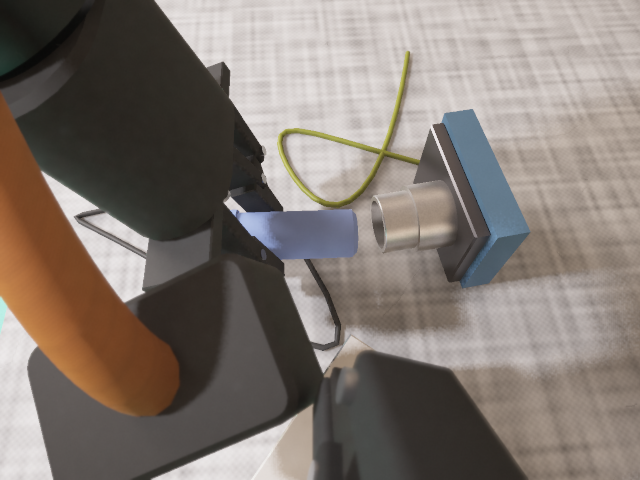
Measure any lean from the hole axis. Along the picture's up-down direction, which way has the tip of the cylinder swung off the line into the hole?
Downward
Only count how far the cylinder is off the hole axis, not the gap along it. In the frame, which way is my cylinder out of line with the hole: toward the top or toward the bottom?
bottom
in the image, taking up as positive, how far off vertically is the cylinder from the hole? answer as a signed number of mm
-2 mm
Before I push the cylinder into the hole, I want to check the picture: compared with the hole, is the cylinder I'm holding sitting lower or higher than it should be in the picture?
lower
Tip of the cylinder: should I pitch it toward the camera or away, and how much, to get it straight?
Away, 3.0°
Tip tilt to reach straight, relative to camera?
3.0° away from the camera.
